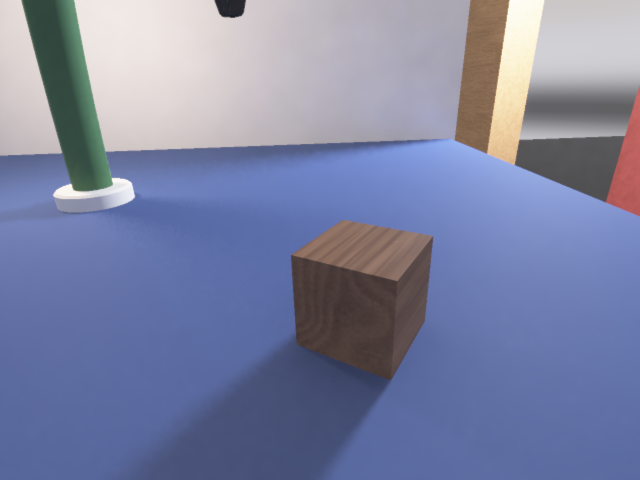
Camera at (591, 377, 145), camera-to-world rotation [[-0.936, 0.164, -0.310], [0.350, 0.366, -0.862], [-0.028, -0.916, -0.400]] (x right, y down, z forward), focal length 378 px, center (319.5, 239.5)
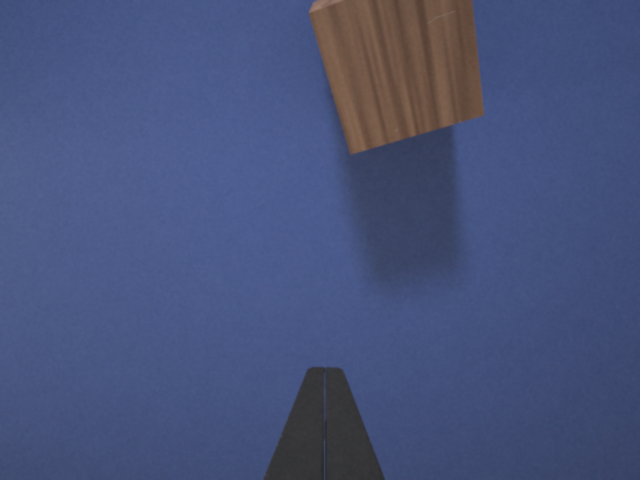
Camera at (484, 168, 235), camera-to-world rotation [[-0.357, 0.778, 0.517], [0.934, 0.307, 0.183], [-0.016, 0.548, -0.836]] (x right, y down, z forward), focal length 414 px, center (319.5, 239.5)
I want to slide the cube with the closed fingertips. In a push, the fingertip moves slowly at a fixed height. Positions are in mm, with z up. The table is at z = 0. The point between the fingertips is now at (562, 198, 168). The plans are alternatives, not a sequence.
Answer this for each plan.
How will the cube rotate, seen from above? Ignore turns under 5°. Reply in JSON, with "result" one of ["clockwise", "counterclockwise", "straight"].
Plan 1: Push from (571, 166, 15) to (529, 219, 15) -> {"result": "counterclockwise"}
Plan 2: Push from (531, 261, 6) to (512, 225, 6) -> {"result": "straight"}
